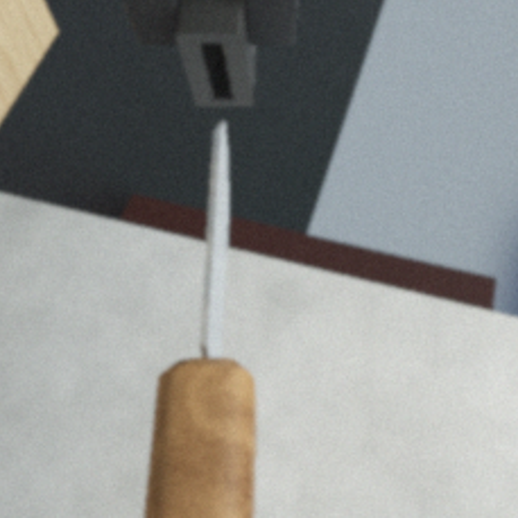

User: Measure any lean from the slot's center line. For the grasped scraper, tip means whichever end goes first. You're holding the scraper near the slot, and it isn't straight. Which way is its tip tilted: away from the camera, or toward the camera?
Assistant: away
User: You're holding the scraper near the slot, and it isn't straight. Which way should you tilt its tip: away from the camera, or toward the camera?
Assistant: toward
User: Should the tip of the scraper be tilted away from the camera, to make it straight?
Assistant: No
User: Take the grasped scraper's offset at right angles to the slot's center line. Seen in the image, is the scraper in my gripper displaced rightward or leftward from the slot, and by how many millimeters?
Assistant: Rightward, 1.8 mm
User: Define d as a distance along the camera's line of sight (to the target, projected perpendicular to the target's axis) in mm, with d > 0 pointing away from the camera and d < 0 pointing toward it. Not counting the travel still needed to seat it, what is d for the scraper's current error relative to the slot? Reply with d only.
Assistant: -2.0
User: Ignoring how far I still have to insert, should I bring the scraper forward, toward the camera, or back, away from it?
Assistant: I should bring it back.
